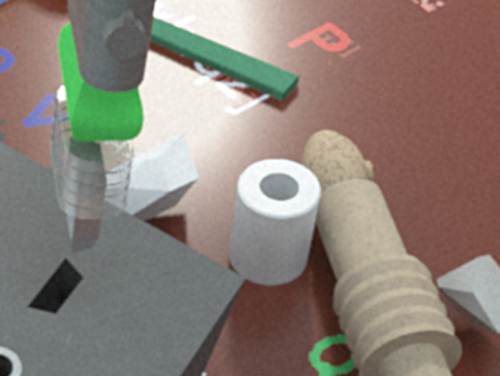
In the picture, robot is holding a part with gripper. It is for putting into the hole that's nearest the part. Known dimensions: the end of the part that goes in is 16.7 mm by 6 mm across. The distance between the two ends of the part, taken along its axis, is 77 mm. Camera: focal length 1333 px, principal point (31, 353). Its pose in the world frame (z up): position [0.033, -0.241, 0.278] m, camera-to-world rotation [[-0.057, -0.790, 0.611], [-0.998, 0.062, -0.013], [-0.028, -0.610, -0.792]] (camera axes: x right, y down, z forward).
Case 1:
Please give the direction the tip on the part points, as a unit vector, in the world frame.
[-0.10, 0.11, -0.99]

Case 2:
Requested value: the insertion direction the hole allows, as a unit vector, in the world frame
[0.10, 0.14, -0.98]

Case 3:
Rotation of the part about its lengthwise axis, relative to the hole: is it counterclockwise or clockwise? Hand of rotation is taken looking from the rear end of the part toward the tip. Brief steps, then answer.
Across its tip, its midline runs from (69, 234) to (89, 234)
Matched to the hole, that would run from (70, 230) to (88, 237)
So it's rolled about 35° counterclockwise
Final answer: counterclockwise

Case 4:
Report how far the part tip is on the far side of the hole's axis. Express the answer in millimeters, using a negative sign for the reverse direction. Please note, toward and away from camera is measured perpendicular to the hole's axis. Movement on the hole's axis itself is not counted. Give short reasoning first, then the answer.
Tip at (79, 234), hole at (58, 288)
Gap along the axis ≈ 21.8 mm
Pushed straight in, it lands at (64, 292)
Its miss has a component of 2.2 px closer to the camera
Scale that way ≈ 3.59 px/mm
Offset = 2.2 / 3.59 = 0.6 mm
Final answer: -0.6

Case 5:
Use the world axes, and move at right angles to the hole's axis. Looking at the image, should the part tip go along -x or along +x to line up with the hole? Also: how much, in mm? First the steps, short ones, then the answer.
Move right ≈ -1.7 mm, along [-0.25, -0.95, -0.16]
Move farther from the camera ≈ 0.6 mm, along [0.96, -0.26, 0.06]
x: -1.7 × -0.25 + 0.6 × 0.96 = 1.0 mm
Final answer: +x, 1.0 mm

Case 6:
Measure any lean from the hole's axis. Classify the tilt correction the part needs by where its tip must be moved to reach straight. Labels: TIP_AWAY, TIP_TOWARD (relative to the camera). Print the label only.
TIP_AWAY

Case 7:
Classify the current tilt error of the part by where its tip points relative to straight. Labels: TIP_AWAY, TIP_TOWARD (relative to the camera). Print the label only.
TIP_TOWARD

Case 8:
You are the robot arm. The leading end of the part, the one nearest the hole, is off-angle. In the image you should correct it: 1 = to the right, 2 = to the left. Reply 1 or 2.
2

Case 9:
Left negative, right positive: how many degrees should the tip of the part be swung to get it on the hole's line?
-5°
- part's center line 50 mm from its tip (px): (106, 30)
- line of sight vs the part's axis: 49°
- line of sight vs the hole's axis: 36°
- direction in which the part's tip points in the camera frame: [-0.07, 0.69, 0.72]
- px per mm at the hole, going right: 4.4
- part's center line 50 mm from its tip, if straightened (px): (121, 65)
